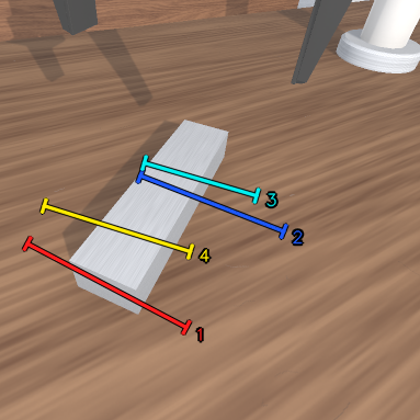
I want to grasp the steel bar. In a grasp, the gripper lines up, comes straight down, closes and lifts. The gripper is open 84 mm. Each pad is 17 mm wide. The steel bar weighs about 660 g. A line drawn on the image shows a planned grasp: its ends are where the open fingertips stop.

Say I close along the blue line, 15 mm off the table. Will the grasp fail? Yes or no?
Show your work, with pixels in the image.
Open fingertips: (140, 175) and (283, 231)
Way in: clear.
The fingers overlap it by 7 mm from their tips.
Width at the pads: 31 mm
Once gripped, the pads press on it head-on.
Weight: about 660 g
Center of mass: (166, 195), 3 mm horizontally from the middle of where it's gripped
The pads can hold that.
Answer: No
